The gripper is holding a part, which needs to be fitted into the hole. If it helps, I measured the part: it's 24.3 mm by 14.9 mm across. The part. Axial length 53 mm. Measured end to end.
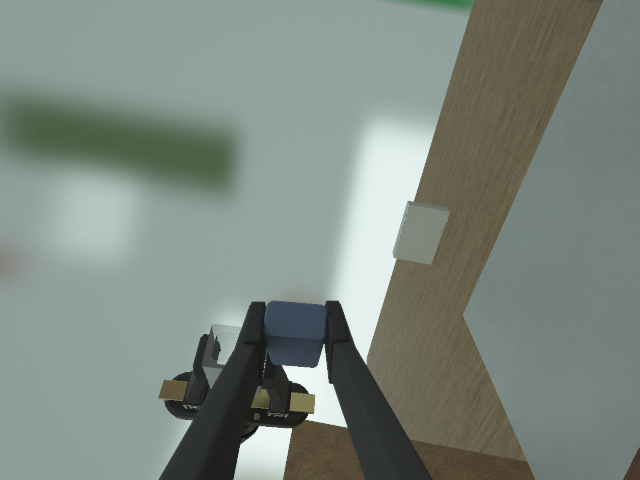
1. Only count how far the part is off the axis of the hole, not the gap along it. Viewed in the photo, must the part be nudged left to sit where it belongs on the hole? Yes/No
Yes
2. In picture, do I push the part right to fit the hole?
No
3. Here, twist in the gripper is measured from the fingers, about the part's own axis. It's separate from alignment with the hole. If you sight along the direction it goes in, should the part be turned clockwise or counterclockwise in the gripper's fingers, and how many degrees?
Counterclockwise, 5.9 degrees
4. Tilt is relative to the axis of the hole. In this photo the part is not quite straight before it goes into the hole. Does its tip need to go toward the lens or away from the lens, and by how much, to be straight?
Toward the lens, 5.2°
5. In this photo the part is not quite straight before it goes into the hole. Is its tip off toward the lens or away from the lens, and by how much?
Away from the lens, 5.2°
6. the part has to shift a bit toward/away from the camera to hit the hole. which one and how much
away, 2 mm
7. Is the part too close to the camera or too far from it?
Too close
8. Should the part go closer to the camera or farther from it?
Farther
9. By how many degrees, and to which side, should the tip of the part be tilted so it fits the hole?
6.5° to the left
